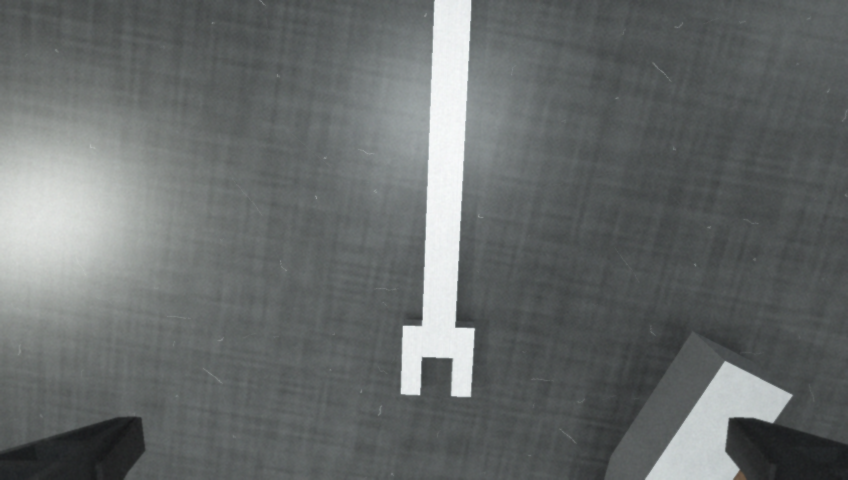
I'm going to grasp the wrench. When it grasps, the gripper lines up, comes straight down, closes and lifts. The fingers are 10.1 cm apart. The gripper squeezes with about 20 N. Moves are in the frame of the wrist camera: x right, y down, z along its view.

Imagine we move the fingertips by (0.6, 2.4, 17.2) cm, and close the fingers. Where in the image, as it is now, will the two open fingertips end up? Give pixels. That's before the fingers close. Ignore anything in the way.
(328, 368) and (555, 368)

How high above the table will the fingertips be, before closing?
0.3 cm

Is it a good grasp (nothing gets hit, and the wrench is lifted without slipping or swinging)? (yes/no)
yes

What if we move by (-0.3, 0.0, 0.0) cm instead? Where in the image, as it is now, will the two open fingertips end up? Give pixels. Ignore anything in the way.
(126, 433) and (708, 434)
